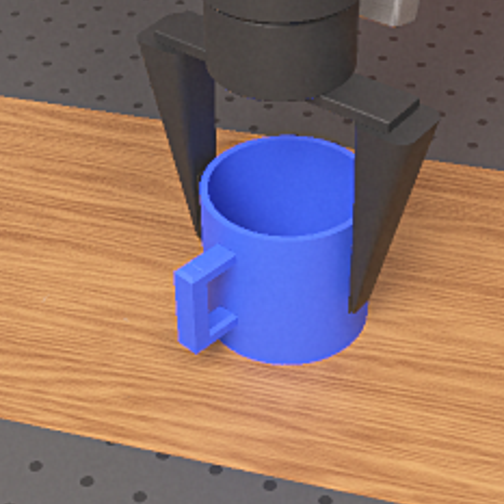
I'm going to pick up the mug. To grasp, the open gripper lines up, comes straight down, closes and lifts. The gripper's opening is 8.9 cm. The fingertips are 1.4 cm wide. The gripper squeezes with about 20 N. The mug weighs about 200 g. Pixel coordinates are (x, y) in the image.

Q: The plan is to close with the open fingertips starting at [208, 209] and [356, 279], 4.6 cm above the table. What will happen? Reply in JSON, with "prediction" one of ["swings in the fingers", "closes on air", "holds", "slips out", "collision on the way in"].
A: {"prediction": "holds"}
